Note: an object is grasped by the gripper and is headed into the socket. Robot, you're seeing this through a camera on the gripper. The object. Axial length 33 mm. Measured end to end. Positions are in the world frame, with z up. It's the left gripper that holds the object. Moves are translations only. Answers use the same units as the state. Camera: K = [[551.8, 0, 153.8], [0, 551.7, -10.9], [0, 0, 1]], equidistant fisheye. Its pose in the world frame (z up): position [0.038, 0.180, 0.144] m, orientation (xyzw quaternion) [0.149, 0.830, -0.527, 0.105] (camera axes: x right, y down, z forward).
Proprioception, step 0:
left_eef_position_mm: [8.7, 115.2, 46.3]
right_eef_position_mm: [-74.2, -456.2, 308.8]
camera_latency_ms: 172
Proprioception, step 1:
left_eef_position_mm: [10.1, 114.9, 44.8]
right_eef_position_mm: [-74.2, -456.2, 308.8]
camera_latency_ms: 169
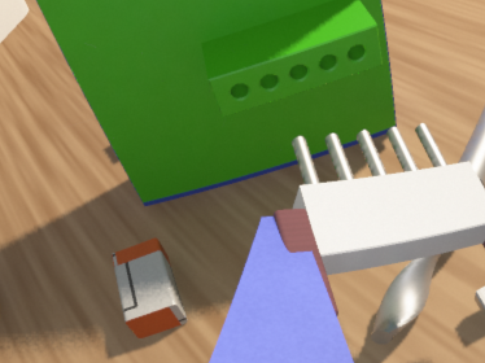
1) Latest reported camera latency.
169 ms
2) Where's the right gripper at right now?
[-74.2, -456.2, 308.8]
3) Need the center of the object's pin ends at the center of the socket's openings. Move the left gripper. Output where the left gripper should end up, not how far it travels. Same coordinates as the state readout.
[16.7, 92.8, 52.1]
